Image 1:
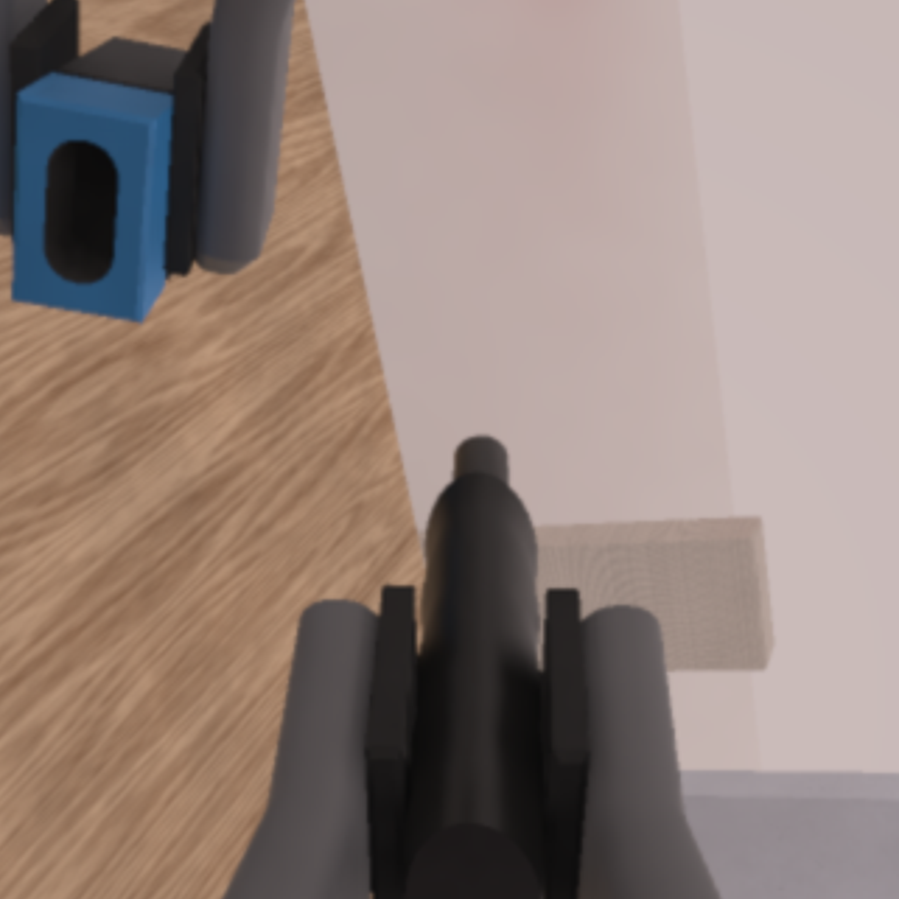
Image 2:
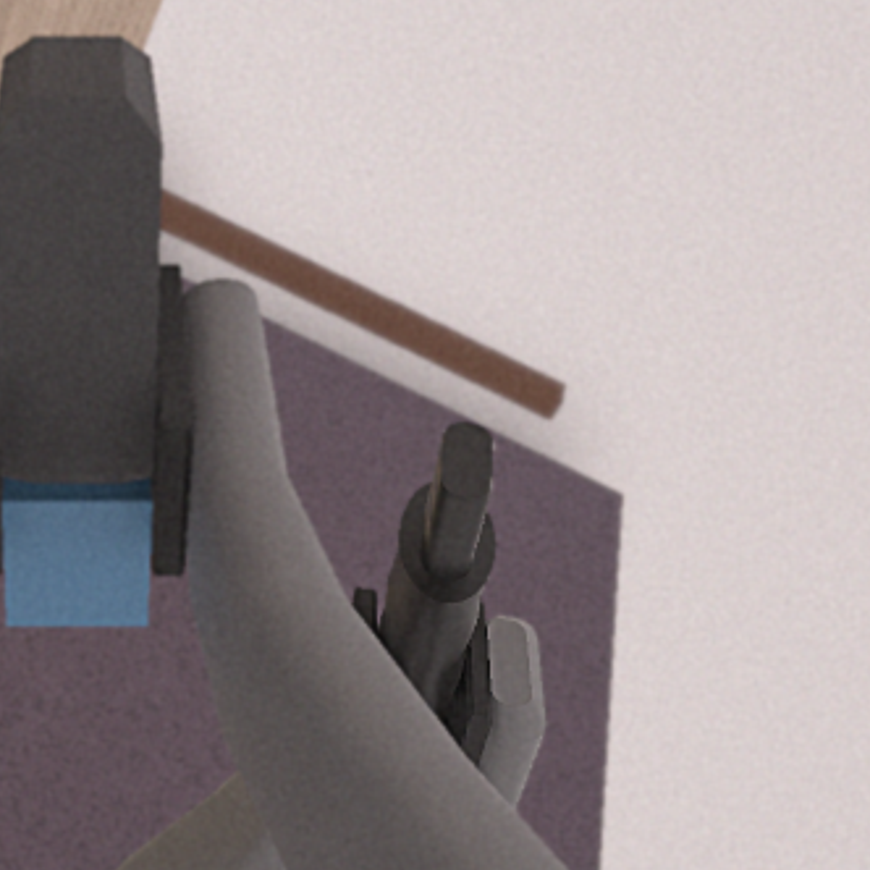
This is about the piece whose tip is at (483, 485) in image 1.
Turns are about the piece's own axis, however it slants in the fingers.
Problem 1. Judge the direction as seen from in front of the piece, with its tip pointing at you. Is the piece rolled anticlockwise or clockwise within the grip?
clockwise

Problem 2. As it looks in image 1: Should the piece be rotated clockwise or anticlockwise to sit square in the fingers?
clockwise
